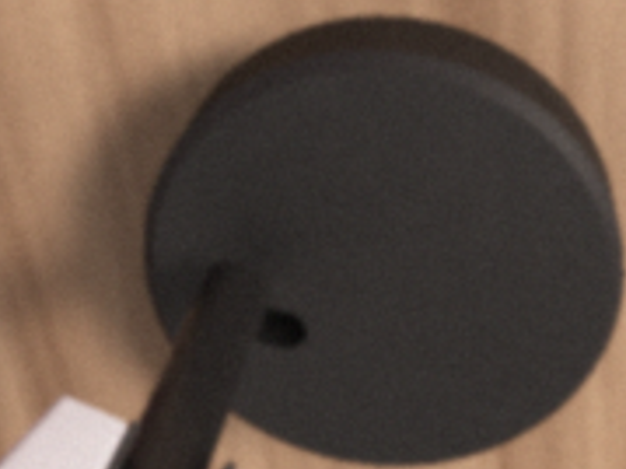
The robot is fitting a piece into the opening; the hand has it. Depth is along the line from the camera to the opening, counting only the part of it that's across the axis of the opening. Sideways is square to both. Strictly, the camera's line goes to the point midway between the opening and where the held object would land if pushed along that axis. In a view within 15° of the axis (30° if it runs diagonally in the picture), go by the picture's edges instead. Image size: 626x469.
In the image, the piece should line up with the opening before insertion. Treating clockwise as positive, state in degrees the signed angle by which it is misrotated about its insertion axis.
+18°

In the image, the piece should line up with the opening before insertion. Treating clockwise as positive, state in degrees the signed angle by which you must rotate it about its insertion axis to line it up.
-18°

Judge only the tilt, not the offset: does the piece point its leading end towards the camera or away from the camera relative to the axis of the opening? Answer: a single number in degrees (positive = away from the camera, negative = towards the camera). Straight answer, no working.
0

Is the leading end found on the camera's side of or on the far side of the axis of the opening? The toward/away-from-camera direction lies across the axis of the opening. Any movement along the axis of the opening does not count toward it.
camera's side

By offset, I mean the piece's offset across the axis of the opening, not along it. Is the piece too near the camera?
Yes

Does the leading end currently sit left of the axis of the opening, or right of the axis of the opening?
left

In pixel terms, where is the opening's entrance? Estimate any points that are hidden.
(273, 328)

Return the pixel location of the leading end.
(238, 285)

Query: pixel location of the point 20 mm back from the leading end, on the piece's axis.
(198, 384)

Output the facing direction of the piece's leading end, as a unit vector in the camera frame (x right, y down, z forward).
[-0.06, -0.52, 0.85]

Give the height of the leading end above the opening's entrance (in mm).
3.6

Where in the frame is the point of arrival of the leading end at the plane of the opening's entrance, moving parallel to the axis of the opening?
(244, 270)
